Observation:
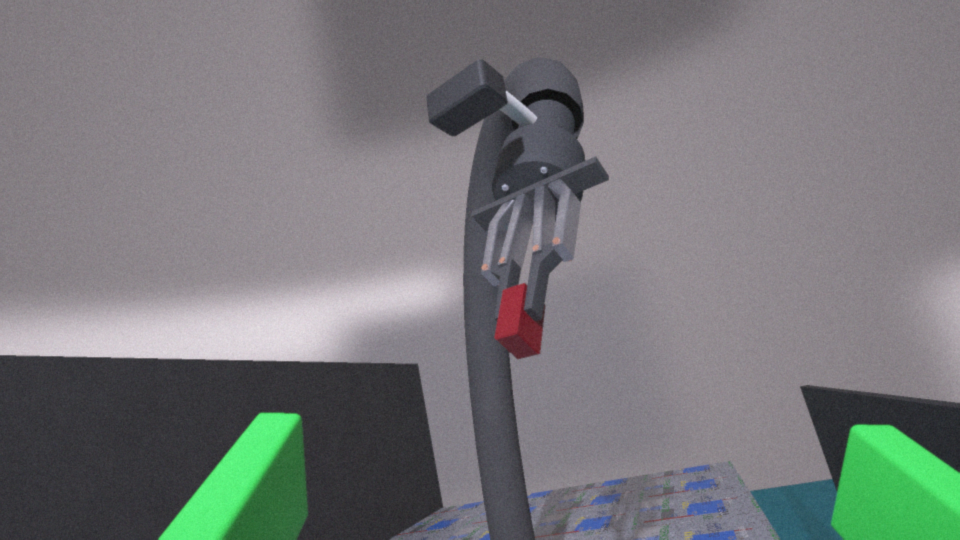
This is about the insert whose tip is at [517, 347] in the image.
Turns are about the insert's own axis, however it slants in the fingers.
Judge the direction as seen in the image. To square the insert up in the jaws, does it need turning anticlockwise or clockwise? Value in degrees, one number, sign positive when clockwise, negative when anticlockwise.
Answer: 0
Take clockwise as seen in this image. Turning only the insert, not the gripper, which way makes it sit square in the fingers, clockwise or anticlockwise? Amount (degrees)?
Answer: 0 degrees
